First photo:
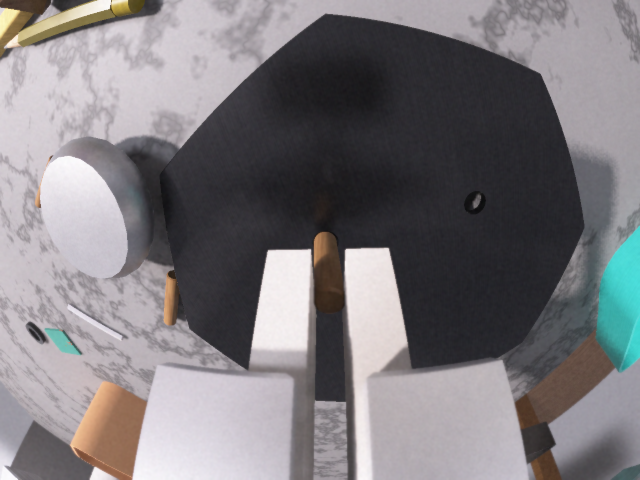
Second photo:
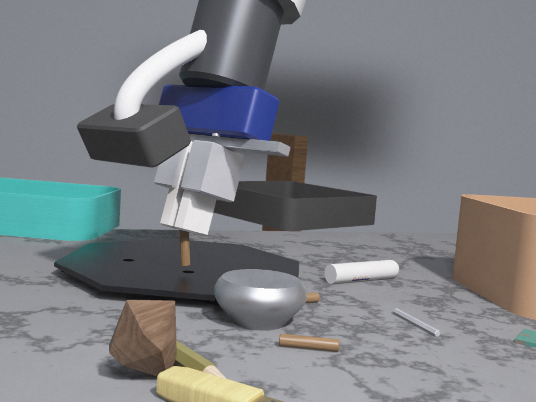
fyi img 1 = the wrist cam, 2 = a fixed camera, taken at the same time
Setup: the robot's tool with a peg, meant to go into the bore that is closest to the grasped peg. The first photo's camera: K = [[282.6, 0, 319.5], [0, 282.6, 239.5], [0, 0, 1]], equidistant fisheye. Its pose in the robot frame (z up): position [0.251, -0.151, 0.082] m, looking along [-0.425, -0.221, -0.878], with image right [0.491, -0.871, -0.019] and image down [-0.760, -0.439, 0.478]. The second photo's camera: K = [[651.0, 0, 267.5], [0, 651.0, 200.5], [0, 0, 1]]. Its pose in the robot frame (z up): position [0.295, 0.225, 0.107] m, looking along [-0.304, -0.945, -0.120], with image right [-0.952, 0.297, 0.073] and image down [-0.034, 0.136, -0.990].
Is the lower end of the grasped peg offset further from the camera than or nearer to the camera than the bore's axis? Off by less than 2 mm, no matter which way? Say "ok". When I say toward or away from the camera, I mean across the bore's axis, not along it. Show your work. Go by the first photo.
The first photo: tip at x=325, y=241, bore at x=325, y=242
The second photo: tip at x=185, y=265, bore at x=188, y=271
Let g be the gap along the axis, d the offset away from the first photo's camera, and s the offset to the right in the first photo
s ≈ -0.1 mm
In the first photo it looks -0.2 mm out along the axis: 0.49 g + 0.87 d = -0.2
In the second photo it looks 4.0 mm out along the axis: 0.97 g + 0.15 d + 0.18 s = 4.0
Solving: g = 4.6 mm, d = -2.8 mm
=> Nearer
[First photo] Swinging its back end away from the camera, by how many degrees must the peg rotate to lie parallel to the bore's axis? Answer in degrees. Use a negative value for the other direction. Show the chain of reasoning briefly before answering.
Tip at x=325, y=241
20 mm back along its center line: x=328, y=278
If it were straight, that would be at x=324, y=286
The difference has a component of 7.7 px nearer to the camera
At about 3.75 px/mm, that's 7.7 / 3.75 = 2.1 mm
Its back end leans asin(2.1 / 20) = 6° that way, so its tip points further from the camera
=> 6
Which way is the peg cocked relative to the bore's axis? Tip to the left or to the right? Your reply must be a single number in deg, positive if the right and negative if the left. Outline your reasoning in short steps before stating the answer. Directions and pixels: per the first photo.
Tip at x=325, y=241
20 mm back along its center line: x=328, y=278
If it were straight, that would be at x=324, y=286
The difference has a component of 3.2 px to the right
At about 4.72 px/mm, that's 3.2 / 4.72 = 0.7 mm
Its back end leans asin(0.7 / 20) = 2° that way, so its tip points to the left
=> -2
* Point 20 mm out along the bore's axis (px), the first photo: x=325, y=284
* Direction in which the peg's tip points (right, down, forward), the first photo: [-0.01, -0.39, 0.92]
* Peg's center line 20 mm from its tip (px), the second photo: x=184, y=234
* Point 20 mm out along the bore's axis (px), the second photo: x=190, y=240
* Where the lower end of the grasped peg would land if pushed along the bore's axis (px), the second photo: x=185, y=272
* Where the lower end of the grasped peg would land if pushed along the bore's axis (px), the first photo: x=325, y=233
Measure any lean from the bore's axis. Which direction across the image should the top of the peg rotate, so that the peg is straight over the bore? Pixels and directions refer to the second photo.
Right
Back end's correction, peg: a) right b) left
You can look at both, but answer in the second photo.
a
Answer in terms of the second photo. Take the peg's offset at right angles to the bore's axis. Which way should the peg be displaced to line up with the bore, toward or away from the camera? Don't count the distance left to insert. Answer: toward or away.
away
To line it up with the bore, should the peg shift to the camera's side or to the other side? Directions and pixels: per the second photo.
the other side
